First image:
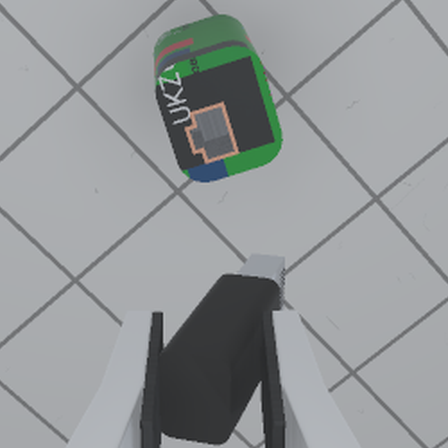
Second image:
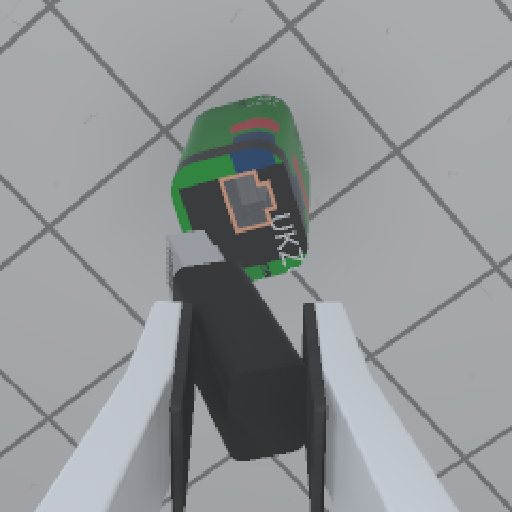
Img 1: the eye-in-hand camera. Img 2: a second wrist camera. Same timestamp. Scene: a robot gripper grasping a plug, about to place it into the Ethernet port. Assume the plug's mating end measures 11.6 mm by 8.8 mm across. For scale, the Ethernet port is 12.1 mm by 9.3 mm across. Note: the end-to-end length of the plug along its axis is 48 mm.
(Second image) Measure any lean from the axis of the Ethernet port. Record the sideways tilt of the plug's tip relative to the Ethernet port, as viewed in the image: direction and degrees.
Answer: Left, 20.8°
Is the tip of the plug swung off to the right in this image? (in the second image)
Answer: No.
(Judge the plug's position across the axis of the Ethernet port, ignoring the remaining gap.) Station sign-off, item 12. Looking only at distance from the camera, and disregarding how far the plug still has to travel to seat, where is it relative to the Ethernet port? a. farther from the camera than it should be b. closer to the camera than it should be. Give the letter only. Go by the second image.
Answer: b
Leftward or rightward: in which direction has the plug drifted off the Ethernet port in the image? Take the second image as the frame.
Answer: Leftward
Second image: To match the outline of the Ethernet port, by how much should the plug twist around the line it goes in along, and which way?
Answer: Anticlockwise, 16.6°.
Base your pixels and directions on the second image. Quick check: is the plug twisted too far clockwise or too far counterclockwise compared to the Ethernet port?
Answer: clockwise
